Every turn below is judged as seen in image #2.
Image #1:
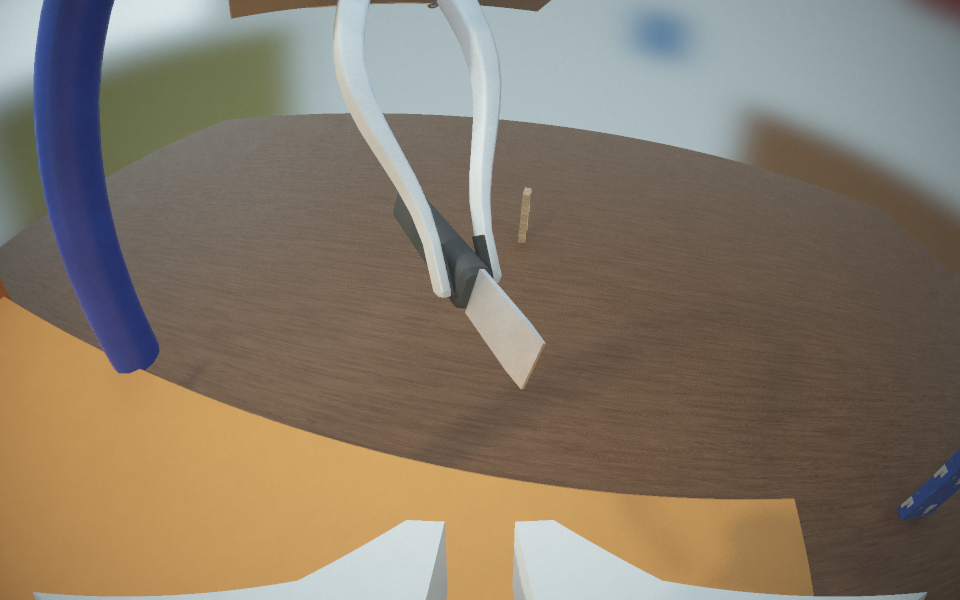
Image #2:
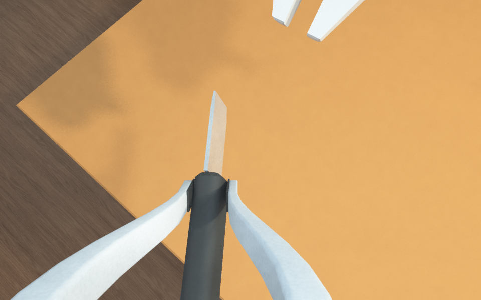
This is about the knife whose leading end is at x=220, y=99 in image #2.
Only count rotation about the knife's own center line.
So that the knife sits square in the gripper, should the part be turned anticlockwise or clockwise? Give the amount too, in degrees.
16° clockwise
